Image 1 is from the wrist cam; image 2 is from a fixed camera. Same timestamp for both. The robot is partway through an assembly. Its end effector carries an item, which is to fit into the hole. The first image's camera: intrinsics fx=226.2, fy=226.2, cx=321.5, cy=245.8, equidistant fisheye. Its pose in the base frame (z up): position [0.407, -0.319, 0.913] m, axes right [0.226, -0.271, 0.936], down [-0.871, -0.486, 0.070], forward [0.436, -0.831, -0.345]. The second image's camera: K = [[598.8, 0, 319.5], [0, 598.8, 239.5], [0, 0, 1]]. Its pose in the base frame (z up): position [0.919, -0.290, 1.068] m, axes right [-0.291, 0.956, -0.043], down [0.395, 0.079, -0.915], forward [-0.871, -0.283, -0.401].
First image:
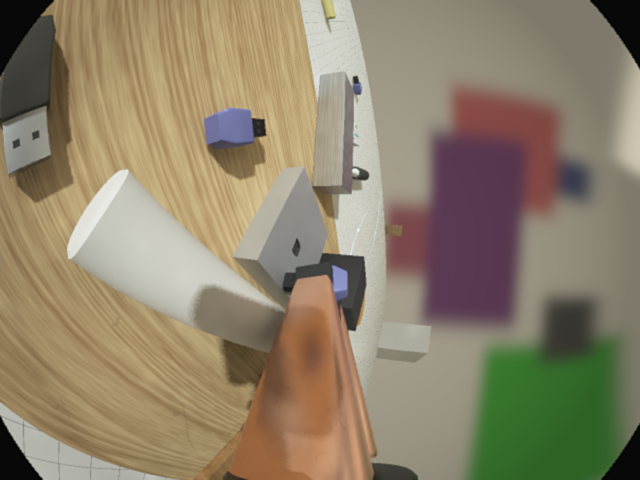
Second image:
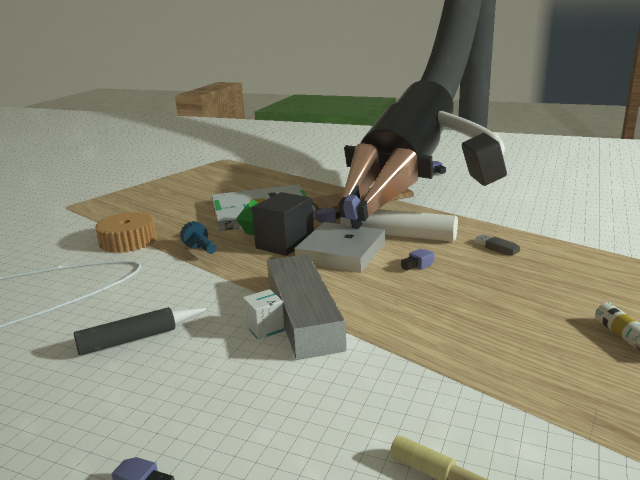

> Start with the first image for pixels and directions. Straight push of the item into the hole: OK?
No. Swing the item's tail end 6 degrees toward the bottom of the picture and 12 degrees nearer to the camera, pivoting on its tip. Twist it 4 degrees anticlockwise, as seen from its tail end. Shift the item 18.4 mm toward the top of the picture and 10.0 mm further from the camera. Then push it straight in.
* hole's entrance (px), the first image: (296, 248)
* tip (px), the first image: (285, 283)
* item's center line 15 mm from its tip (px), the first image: (315, 284)
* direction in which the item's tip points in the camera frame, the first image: [-0.99, 0.02, 0.14]
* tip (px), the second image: (357, 226)
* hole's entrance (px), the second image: (348, 236)
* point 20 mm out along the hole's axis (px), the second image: (348, 215)
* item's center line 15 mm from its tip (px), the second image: (353, 212)
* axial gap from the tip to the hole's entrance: 1.0 mm
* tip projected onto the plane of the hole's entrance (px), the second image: (357, 227)
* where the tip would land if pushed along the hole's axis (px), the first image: (283, 283)
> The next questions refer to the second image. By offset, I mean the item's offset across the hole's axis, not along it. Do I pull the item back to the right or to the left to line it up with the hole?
left
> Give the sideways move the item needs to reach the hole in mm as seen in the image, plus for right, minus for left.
-7.6 mm
